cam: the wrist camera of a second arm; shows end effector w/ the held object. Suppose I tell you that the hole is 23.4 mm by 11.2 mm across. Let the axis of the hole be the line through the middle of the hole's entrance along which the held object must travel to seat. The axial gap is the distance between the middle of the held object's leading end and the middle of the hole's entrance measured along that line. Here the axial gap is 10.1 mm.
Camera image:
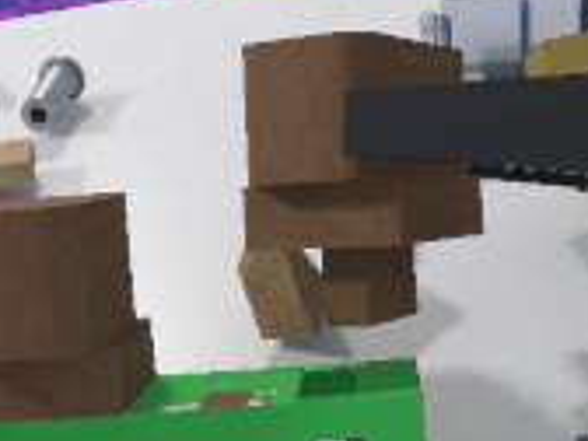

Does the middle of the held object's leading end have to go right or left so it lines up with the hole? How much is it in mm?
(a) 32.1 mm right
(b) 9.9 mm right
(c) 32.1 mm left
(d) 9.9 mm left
d

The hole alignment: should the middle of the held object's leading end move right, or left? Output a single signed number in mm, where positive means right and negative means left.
-9.9

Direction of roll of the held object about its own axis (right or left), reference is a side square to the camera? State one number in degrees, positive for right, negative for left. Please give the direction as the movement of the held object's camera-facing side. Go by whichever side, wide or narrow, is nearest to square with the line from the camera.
-28

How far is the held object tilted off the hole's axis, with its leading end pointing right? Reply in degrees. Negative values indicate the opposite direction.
-1

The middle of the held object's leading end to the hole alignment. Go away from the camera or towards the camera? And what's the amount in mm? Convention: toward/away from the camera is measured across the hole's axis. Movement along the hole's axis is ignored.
Can't tell exactly from this view: somewhere between 20.0 mm towards and 6.0 mm towards. I'd look again from closer, or from another side.

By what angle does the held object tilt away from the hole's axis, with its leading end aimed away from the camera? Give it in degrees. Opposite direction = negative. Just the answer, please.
-3

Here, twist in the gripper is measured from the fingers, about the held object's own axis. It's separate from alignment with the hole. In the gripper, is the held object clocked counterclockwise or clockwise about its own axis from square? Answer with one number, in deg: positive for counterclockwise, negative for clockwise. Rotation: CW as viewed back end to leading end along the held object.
-27

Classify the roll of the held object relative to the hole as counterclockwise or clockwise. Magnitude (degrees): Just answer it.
28° clockwise
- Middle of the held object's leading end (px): [373, 320]
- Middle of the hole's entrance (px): [328, 382]
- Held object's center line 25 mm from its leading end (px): [365, 196]
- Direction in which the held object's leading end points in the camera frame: [0.06, 1.00, 0.02]
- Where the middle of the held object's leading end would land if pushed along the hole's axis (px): [377, 369]
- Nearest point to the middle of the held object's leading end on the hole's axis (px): [324, 331]
